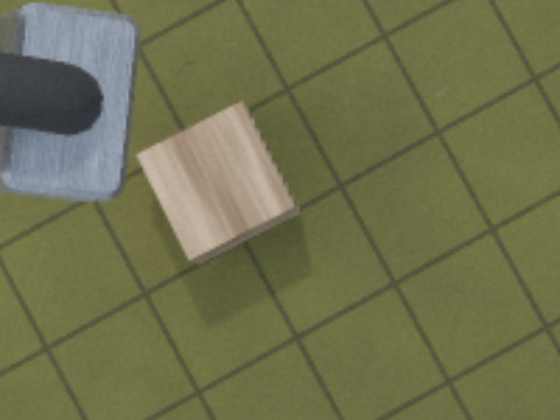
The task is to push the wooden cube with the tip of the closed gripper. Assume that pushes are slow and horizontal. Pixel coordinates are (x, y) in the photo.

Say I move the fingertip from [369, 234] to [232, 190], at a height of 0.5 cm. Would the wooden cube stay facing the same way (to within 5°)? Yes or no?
Yes
